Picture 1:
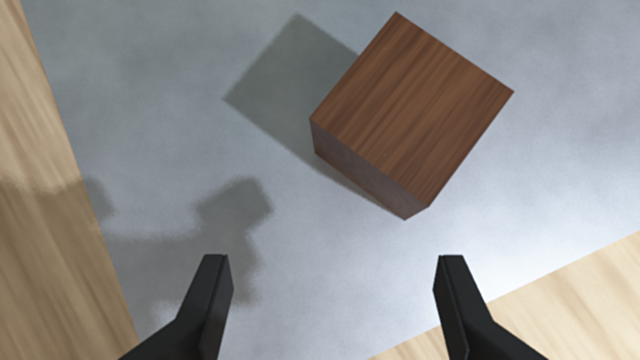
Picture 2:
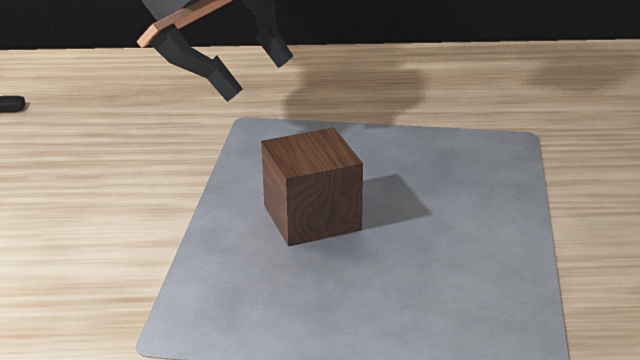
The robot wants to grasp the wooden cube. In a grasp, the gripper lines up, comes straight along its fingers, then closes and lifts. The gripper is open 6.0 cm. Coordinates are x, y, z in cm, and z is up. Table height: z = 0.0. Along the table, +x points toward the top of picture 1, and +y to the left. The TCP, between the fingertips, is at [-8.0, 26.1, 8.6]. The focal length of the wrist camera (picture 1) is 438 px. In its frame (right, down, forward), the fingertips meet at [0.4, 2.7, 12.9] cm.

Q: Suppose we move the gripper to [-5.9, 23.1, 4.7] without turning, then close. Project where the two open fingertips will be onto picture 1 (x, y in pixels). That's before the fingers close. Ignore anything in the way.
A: [331, 214] and [486, 214]

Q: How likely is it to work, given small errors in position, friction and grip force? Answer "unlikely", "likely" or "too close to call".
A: unlikely

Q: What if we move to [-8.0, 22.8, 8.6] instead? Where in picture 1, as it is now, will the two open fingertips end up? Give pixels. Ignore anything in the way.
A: [343, 272] and [550, 272]

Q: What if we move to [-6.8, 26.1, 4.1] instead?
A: [257, 239] and [407, 239]
